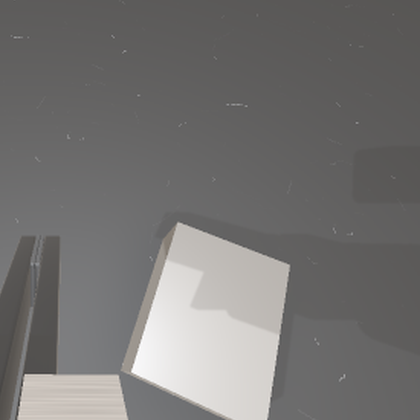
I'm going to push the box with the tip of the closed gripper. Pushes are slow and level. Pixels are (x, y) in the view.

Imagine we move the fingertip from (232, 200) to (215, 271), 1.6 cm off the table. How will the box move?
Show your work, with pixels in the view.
In the view, it goes mostly down.
The center of mass is at (204, 318).
The push's line passes through the center of mass.
Pushing down, through the center of mass, slides it with almost no turn.
Answer: It slides along with almost no turn.
